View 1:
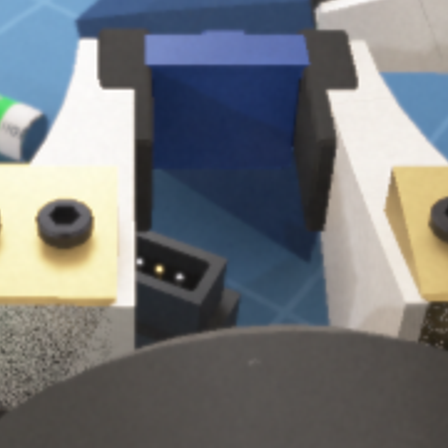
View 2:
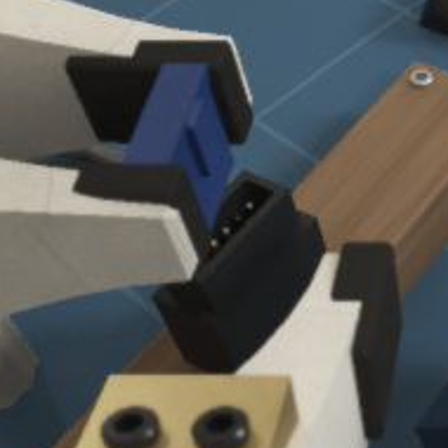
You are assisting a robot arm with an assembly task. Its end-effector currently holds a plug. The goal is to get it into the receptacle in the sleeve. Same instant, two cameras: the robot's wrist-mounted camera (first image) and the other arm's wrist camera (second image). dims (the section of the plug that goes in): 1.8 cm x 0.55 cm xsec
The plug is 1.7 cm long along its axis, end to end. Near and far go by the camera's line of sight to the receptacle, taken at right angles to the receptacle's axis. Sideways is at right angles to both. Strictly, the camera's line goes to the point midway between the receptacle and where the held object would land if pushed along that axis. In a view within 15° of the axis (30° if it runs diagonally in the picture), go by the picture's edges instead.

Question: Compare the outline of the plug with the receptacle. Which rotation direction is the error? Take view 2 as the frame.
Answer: Counterclockwise
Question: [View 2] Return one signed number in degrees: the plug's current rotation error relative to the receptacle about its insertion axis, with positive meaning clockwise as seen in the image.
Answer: -26
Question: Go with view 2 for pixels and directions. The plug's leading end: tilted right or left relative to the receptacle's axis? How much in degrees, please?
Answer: 1 degree left
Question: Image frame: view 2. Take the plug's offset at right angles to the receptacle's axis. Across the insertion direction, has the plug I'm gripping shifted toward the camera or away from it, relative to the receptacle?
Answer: It has shifted toward the camera.
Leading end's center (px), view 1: (219, 156)
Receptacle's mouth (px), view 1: (139, 254)
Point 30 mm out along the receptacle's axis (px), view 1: (150, 77)
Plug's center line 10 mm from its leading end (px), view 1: (223, 95)
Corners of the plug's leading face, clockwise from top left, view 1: (149, 142), (286, 142), (291, 170), (150, 170)
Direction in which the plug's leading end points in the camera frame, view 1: [0.00, 0.77, 0.64]
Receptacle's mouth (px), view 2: (223, 223)
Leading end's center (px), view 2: (201, 204)
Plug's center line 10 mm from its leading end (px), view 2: (181, 151)
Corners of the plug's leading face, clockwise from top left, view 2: (198, 160), (235, 160), (205, 252), (165, 251)
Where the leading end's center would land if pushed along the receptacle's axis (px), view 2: (230, 272)
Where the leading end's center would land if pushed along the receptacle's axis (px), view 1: (210, 238)
